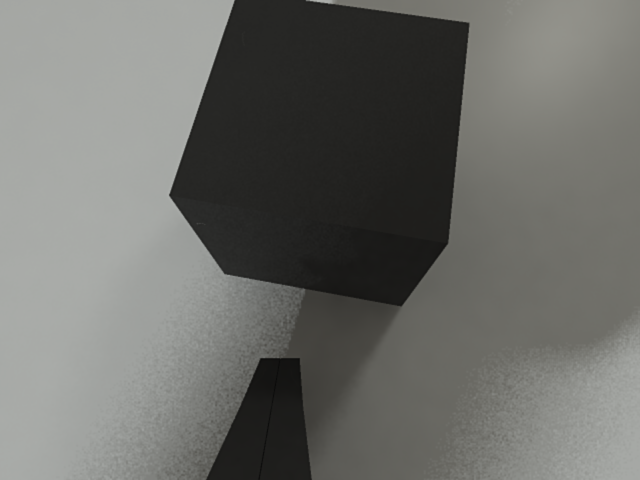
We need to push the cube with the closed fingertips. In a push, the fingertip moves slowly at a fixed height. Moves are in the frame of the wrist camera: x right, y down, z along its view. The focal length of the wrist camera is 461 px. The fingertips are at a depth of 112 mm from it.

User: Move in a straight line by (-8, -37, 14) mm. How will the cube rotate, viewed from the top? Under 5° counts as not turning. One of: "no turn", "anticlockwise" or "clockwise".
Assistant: clockwise

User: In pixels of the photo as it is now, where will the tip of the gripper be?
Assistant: (257, 233)

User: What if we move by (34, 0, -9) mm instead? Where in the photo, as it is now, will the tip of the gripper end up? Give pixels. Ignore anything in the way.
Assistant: (431, 395)

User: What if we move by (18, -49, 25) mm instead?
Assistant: (349, 193)

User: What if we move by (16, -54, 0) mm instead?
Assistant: (347, 161)
